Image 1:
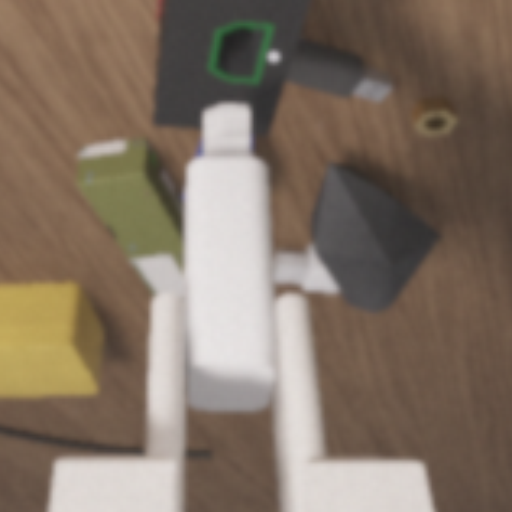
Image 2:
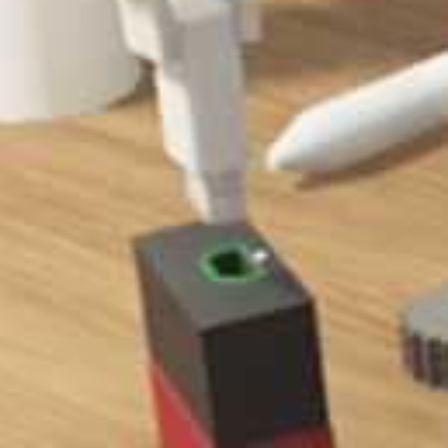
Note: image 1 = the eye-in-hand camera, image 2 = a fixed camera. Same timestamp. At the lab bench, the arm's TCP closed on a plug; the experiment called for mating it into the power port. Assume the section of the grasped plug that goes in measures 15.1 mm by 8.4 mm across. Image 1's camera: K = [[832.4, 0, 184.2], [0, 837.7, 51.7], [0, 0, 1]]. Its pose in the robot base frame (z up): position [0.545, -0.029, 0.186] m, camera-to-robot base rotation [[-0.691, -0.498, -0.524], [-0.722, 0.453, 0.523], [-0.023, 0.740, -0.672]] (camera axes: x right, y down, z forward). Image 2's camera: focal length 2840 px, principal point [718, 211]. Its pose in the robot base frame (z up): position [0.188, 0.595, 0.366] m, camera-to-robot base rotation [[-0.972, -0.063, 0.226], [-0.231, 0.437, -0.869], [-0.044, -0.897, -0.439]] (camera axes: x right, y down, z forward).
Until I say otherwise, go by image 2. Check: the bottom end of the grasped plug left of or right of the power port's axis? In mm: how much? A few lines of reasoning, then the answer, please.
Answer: Tip at [217, 211], power port at [230, 264]
Gap along the axis ≈ 16.3 mm
Pushed straight in, it lands at [226, 274]
Its miss has a component of 5.3 px left
Scale that way ≈ 4.39 px/mm
Offset = 5.3 / 4.39 = 1.2 mm
Final answer: 1.2 mm left
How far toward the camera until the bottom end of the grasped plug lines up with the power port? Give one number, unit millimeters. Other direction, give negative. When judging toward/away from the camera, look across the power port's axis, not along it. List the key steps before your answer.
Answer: Image 2: tip at [217, 211], power port at [230, 264]
Image 1: tip at [225, 128], power port at [239, 52]
Let g be the gap along the axis, d the offset away from image 2's camera, and s the offset to the right in image 2
s ≈ -1.2 mm
In image 2 it looks 12.4 mm out along the axis: 0.9 g + 0.44 d = 12.4
In image 1 it looks 14.8 mm out along the axis: 0.74 g - 0.61 d + 0.28 s = 14.8
Solving: g = 16.3 mm, d = -5.1 mm
Final answer: -5.1
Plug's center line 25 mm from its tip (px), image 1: [227, 241]
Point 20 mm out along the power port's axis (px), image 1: [241, 130]
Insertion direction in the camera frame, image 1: [0.02, -0.74, 0.67]
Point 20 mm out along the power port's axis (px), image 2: [219, 186]
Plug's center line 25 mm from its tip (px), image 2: [204, 111]
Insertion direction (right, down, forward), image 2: [0.04, 0.90, 0.44]
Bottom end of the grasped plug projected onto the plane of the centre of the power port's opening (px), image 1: [224, 66]
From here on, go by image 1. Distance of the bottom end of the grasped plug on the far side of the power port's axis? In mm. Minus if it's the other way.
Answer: 4.1
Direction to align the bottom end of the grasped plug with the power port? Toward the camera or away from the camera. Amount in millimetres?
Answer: 4.1 mm toward
